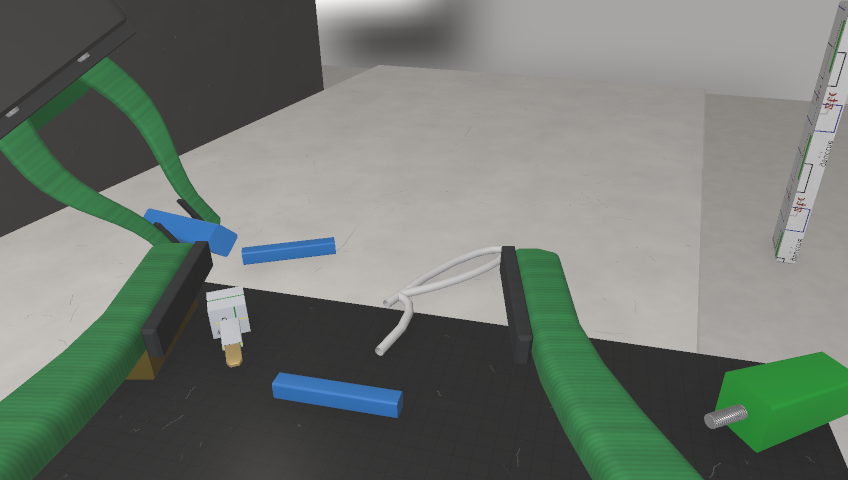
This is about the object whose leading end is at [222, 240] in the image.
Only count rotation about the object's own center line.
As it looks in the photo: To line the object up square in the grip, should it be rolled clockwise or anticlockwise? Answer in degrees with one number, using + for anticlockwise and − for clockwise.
-17
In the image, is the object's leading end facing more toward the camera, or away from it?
toward
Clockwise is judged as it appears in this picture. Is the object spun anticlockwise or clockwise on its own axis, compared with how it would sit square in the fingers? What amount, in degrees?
anticlockwise, 17°
